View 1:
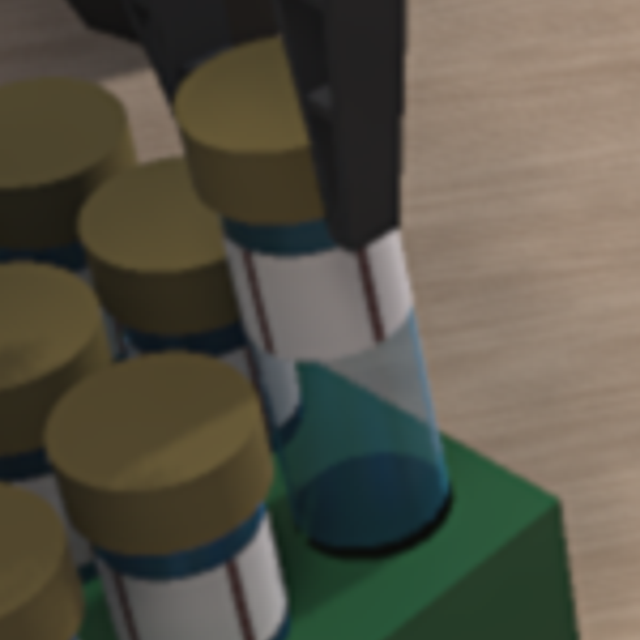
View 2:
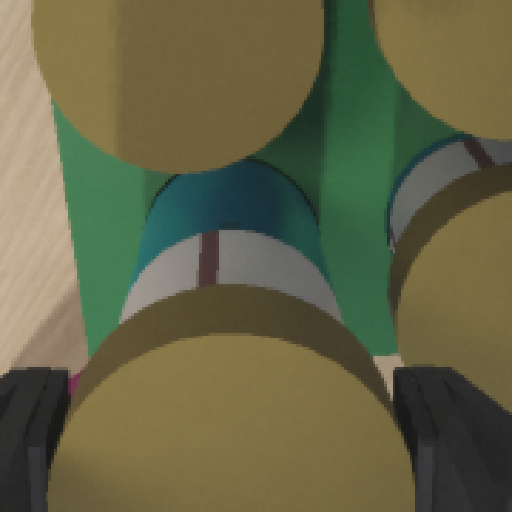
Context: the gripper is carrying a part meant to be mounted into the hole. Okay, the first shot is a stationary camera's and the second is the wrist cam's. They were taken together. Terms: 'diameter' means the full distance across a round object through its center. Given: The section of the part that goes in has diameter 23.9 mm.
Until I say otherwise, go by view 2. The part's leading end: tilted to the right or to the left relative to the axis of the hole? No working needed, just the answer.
Left
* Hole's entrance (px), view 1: [373, 506]
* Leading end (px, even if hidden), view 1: [370, 499]
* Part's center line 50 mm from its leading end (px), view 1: [313, 243]
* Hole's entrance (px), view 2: [231, 242]
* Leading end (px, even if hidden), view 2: [230, 243]
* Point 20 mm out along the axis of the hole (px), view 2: [224, 285]
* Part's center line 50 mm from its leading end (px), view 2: [231, 379]
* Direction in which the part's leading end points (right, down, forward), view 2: [0.00, -0.30, 0.95]
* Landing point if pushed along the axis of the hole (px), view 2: [231, 240]
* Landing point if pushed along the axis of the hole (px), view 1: [372, 506]
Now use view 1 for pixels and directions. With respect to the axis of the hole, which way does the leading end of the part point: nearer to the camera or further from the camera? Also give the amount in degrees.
Nearer, 2.1°
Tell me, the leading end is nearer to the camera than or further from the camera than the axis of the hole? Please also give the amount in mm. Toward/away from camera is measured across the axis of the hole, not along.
Nearer, 0.1 mm
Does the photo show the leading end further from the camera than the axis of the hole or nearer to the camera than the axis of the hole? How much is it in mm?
Nearer, 0.1 mm
